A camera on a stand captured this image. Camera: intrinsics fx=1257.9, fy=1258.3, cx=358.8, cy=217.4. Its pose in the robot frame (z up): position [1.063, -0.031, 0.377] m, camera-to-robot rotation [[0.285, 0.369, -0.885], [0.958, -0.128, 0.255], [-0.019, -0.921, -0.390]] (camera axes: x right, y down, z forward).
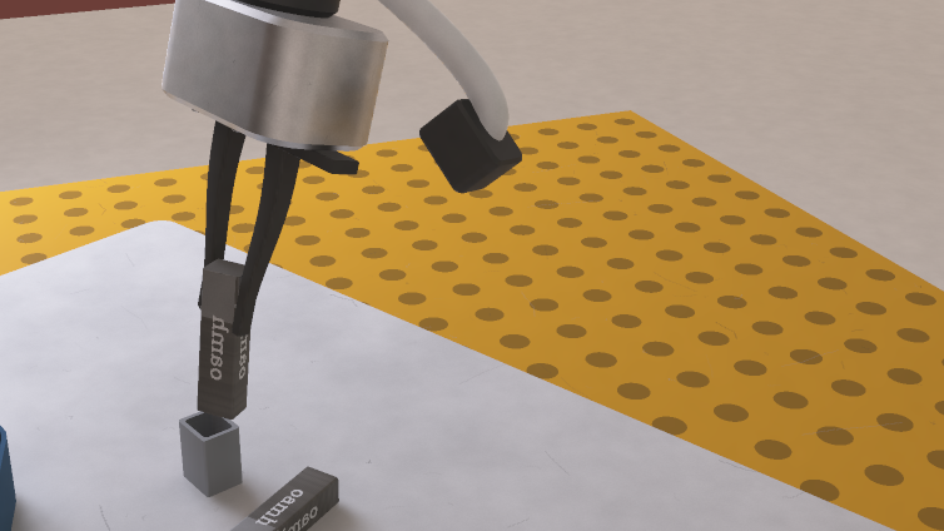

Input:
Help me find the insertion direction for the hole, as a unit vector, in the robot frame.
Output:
[0.00, 0.00, -1.00]
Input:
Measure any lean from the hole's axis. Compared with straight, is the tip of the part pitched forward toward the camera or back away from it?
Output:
The tip is pitched forward toward the camera.
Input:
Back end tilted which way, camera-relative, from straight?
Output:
Away from the camera.
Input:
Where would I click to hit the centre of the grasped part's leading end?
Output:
(221, 408)
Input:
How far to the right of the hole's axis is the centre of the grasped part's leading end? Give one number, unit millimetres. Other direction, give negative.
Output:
+6.9
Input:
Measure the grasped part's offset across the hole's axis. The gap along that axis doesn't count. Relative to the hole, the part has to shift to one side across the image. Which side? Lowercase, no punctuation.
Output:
left
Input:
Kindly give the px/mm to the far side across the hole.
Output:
1.1
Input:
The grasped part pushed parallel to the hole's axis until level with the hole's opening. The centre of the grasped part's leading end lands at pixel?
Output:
(225, 455)
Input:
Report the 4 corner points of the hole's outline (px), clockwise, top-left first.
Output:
(183, 420), (212, 409), (233, 426), (205, 438)
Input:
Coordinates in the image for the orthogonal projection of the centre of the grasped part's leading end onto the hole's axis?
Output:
(205, 378)
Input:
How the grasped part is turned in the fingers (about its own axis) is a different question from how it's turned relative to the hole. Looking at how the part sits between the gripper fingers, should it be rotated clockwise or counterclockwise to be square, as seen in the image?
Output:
Clockwise
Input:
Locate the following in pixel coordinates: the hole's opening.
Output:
(208, 423)
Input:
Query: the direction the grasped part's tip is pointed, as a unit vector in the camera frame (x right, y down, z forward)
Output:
[-0.08, 0.94, 0.33]
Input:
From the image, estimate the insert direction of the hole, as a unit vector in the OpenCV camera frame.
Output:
[0.02, 0.92, 0.39]
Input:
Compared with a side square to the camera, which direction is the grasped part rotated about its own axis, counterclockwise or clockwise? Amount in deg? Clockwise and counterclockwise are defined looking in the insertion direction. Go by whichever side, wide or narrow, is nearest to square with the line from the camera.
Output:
27.4 deg clockwise
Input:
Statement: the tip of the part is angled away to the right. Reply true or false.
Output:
false
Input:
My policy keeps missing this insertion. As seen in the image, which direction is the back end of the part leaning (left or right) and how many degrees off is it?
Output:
Right, 6.1 degrees
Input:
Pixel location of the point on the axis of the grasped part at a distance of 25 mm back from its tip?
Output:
(224, 361)
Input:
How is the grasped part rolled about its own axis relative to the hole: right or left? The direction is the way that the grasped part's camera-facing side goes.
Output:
right
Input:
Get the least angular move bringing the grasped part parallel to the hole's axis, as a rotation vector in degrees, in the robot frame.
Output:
[6, 2, 0]
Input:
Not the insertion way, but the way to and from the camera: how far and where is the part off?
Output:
30.2 mm too close to the camera
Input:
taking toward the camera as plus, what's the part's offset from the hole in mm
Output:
+30.2 mm
